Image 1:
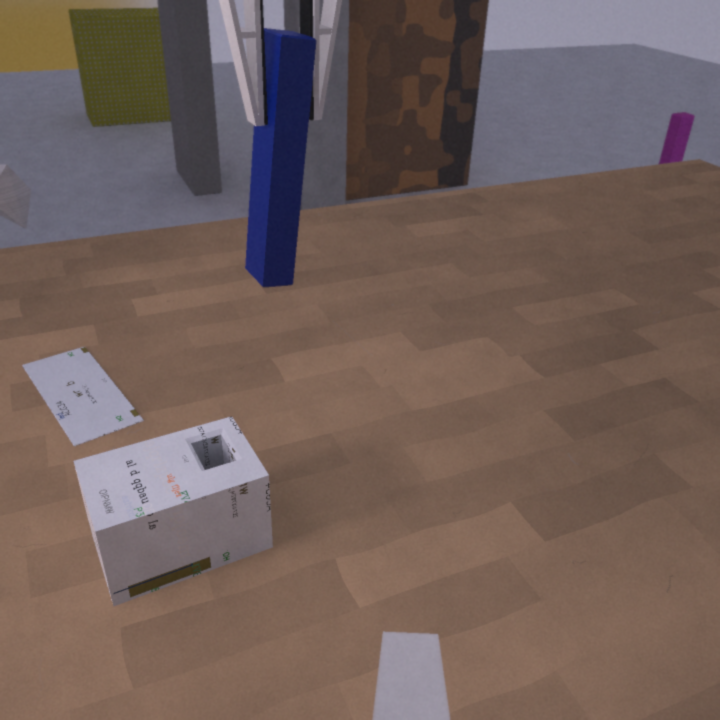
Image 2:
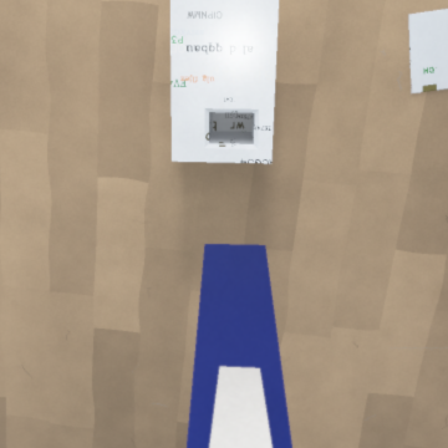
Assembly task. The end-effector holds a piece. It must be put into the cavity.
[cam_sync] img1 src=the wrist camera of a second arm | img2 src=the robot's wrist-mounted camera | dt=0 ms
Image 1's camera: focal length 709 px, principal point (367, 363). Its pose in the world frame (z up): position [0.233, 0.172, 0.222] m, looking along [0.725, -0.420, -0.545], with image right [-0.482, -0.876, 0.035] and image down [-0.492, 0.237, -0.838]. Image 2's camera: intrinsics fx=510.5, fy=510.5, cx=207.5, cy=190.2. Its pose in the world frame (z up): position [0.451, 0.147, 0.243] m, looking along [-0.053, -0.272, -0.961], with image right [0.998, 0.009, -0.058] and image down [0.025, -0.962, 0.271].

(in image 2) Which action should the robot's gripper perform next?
Swing the piece's back end 7.5° toward the top of the picture, pivoting on its leading end. Move the piece 2.1 mm to the left and 27.5 mm toward the top of the picture. Then push it straight in.
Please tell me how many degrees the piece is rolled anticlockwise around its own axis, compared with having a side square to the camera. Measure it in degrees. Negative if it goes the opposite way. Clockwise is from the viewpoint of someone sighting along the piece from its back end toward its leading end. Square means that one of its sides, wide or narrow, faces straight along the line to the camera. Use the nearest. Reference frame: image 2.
-2.3
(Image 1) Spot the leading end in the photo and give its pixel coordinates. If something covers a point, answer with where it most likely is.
(268, 277)
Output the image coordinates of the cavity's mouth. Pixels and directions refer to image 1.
(213, 448)
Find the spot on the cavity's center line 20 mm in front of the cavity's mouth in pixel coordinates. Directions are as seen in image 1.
(208, 408)
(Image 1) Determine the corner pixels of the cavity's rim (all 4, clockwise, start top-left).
(190, 440), (220, 431), (236, 457), (204, 467)
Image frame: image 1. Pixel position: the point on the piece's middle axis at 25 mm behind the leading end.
(273, 210)
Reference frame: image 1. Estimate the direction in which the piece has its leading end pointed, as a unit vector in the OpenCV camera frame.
[-0.14, 0.87, 0.47]
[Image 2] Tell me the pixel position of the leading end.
(234, 261)
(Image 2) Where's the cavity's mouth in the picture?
(231, 129)
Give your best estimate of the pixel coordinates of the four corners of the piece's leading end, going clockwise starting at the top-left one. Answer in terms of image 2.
(206, 244), (263, 245), (261, 277), (206, 275)
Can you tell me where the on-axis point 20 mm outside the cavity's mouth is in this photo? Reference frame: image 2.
(230, 137)
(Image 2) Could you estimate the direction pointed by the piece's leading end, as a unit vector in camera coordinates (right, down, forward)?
[0.04, -0.39, 0.92]
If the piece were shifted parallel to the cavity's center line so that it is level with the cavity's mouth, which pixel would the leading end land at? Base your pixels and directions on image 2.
(235, 195)
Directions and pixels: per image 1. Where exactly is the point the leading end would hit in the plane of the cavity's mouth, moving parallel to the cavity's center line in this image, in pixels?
(275, 426)
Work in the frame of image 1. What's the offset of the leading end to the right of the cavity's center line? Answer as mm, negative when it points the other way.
25.4
